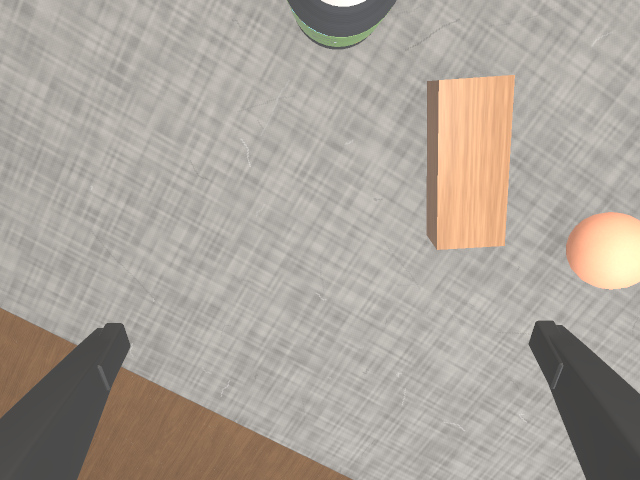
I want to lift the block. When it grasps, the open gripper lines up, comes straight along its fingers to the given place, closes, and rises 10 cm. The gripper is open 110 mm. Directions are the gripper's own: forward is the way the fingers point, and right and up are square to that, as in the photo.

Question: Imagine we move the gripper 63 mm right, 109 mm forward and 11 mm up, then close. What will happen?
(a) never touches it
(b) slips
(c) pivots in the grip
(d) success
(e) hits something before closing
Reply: d

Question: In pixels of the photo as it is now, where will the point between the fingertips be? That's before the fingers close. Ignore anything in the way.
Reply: (464, 143)
